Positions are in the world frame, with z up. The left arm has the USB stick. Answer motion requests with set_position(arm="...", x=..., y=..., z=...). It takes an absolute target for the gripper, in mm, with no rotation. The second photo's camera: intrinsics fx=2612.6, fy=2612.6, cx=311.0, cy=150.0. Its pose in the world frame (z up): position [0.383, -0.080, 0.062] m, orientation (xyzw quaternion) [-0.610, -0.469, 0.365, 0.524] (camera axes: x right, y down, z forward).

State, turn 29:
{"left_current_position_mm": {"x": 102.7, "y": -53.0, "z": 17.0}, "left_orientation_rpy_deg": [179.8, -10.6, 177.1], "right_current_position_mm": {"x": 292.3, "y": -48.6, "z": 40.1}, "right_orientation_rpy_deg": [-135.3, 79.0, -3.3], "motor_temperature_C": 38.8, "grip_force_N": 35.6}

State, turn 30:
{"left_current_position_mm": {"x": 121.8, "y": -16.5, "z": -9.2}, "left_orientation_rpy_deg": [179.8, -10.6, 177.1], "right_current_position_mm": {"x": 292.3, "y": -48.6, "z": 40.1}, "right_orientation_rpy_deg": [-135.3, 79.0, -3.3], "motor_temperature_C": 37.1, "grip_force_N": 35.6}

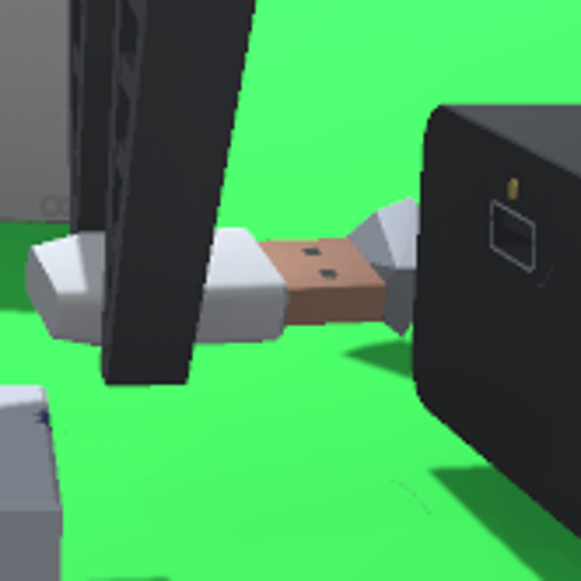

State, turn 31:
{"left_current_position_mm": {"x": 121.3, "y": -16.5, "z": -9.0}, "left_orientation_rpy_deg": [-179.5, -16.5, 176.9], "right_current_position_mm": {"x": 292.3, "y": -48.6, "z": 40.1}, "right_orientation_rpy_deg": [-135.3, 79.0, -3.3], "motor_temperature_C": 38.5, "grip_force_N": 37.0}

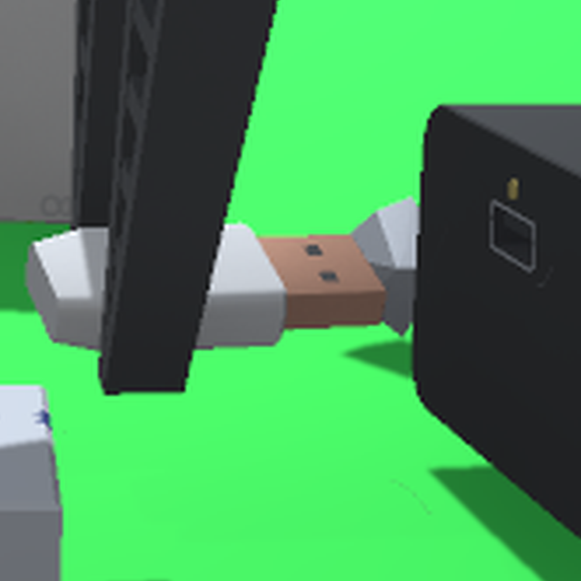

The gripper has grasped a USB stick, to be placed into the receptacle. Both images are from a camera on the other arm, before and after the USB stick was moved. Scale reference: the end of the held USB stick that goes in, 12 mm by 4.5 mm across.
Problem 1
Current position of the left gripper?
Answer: {"x": 121.3, "y": -16.5, "z": -9.0}
